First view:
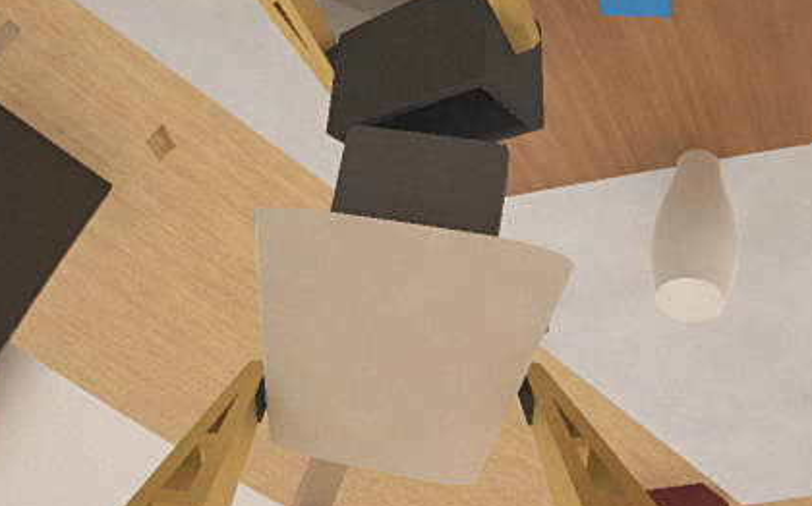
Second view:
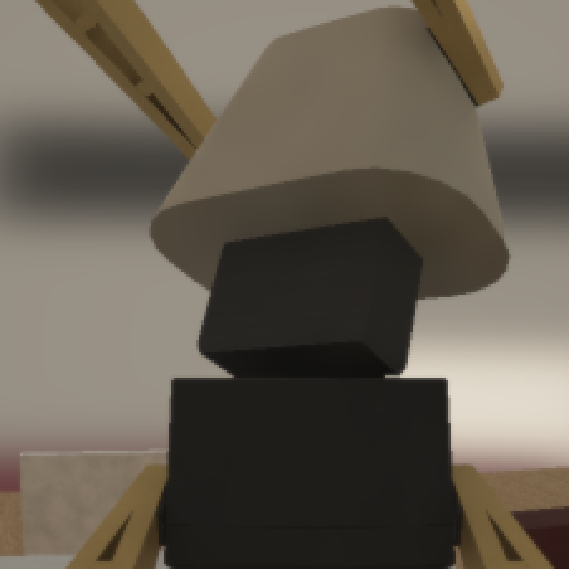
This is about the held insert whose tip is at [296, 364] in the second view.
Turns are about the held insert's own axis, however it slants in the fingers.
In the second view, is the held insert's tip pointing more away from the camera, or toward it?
toward
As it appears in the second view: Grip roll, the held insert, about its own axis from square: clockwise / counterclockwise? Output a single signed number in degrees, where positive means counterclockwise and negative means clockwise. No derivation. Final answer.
-9
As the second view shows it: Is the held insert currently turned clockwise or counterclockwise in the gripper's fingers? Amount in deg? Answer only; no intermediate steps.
clockwise, 9°
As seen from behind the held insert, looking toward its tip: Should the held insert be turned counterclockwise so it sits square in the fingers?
no
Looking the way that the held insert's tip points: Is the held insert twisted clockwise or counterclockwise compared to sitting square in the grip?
counterclockwise
